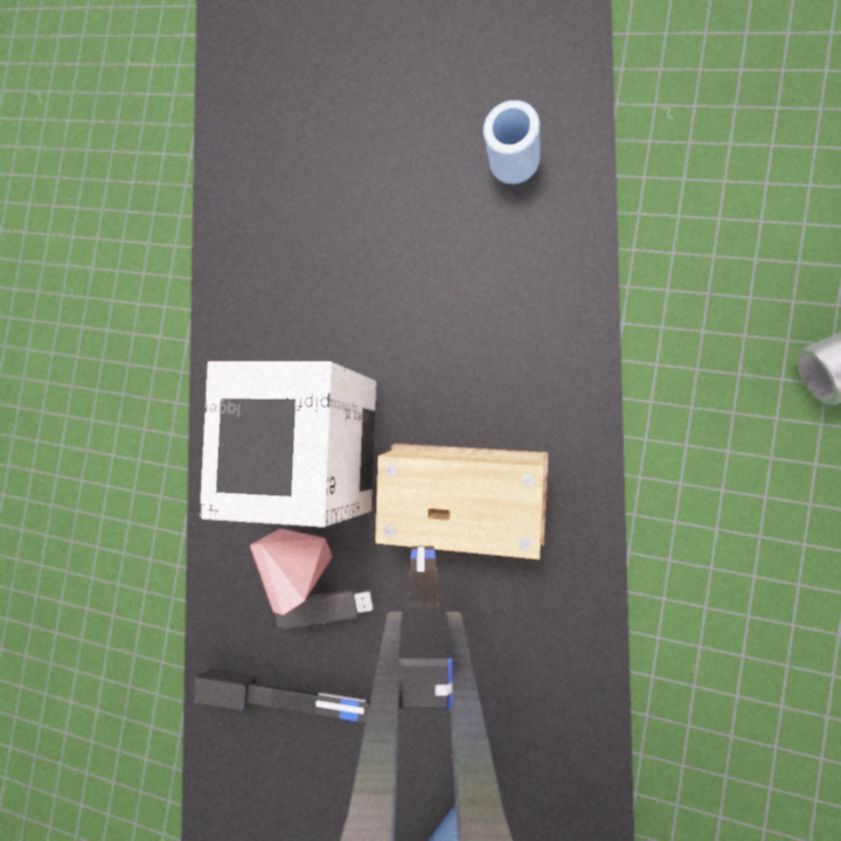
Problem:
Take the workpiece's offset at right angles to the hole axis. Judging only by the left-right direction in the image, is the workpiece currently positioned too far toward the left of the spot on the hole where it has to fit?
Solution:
Yes
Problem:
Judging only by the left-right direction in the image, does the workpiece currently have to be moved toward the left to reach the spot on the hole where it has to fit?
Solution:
No
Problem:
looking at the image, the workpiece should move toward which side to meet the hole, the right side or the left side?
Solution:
the right side
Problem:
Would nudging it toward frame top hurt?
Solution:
No
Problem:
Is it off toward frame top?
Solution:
No
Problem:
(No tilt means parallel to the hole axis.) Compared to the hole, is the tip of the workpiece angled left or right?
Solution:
Left.
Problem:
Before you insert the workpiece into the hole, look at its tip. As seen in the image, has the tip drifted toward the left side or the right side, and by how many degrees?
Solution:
The left side, 12.7 degrees
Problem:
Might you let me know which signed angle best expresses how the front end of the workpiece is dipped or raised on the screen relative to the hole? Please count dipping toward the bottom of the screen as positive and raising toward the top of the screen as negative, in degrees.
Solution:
-3.6°
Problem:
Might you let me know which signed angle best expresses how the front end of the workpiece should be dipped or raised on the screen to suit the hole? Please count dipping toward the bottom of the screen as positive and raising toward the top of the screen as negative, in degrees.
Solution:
+3.6°
